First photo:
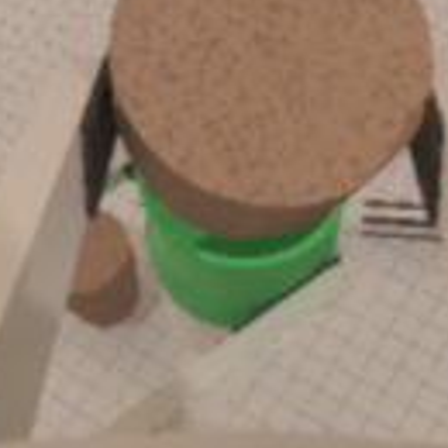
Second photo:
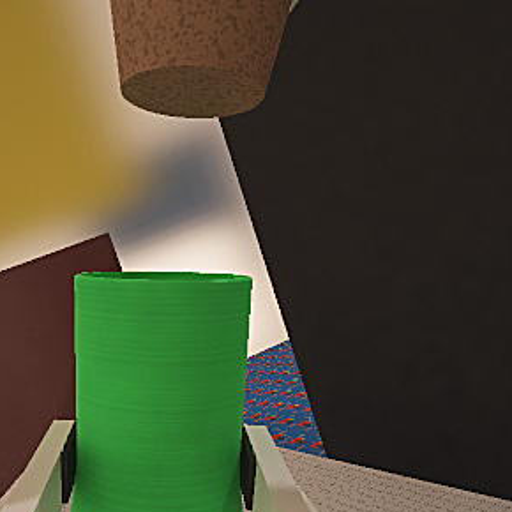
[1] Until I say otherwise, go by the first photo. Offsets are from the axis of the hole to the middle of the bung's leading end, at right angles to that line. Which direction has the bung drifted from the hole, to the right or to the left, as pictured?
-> It has drifted to the left.

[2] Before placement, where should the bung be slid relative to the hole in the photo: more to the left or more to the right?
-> It should be slid more to the right.

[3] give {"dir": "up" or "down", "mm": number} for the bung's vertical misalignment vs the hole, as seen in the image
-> {"dir": "down", "mm": 6.1}

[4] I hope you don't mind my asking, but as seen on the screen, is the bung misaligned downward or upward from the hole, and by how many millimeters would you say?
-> Downward, 6.1 mm

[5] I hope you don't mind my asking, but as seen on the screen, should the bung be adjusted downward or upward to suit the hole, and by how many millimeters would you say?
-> Upward, 6.1 mm

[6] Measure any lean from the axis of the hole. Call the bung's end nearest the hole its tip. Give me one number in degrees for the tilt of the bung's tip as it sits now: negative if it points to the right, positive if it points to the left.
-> +7°
